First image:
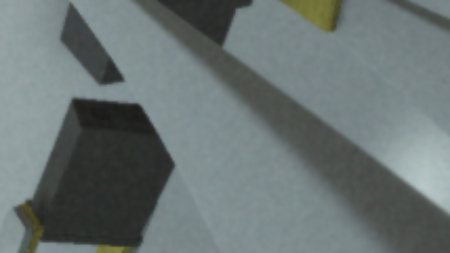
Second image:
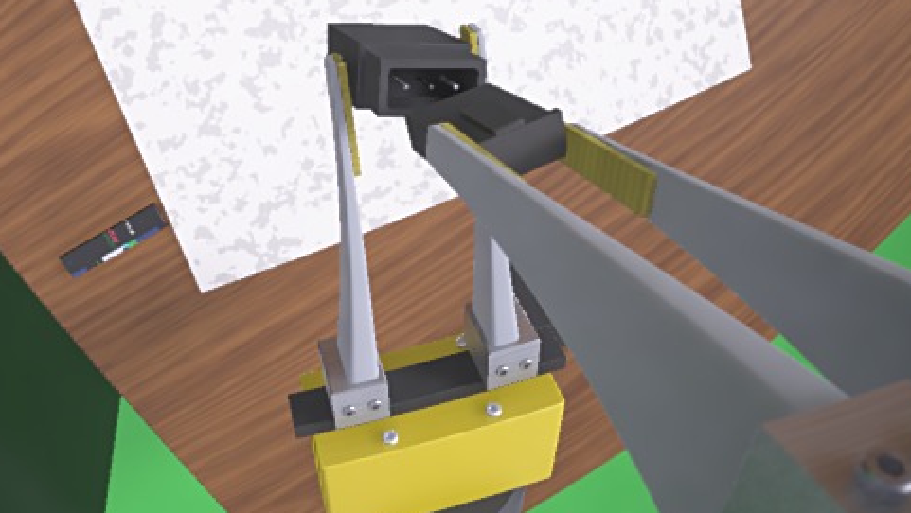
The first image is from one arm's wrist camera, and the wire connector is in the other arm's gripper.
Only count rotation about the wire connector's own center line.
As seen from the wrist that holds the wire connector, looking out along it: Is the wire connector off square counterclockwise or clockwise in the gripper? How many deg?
counterclockwise, 19 degrees
